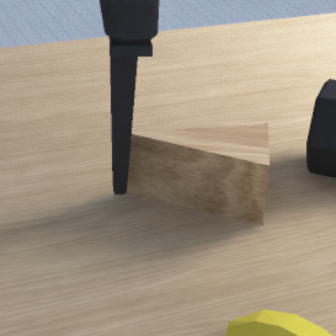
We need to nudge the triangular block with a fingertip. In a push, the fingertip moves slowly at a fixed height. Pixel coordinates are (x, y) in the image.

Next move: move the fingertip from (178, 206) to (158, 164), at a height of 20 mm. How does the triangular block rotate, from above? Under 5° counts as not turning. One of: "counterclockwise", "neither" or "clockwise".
clockwise
